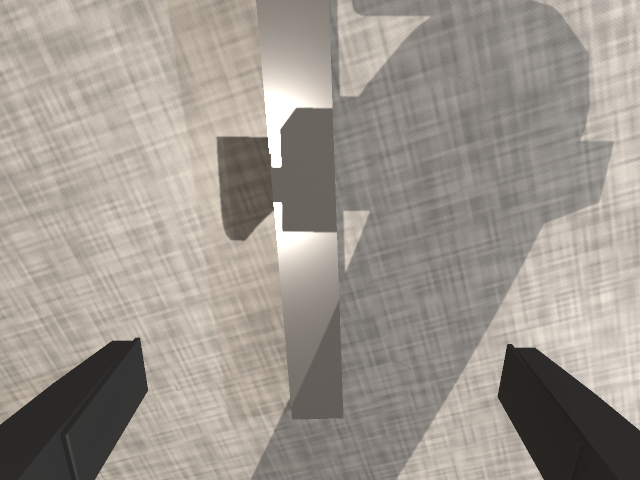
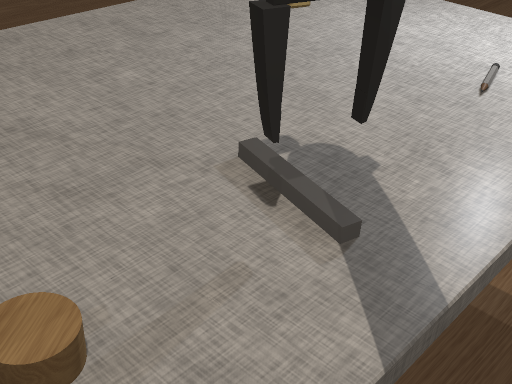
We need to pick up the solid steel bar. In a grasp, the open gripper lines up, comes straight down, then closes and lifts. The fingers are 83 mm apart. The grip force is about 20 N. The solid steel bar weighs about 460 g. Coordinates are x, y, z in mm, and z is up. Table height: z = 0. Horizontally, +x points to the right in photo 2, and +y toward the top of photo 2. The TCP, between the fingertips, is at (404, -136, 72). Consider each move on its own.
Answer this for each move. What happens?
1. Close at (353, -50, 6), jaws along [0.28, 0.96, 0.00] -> It slips out as the fingers close.
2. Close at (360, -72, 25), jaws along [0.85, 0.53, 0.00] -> The fingers miss it, and close on air.
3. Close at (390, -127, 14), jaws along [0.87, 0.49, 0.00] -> It's held firmly, and lifts cleanly.
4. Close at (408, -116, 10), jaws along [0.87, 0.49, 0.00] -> It's held firmly, and lifts cleanly.
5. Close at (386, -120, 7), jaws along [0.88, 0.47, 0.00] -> It's held firmly, and lifts cleanly.
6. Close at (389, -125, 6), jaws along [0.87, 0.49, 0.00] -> It's held firmly, and lifts cleanly.
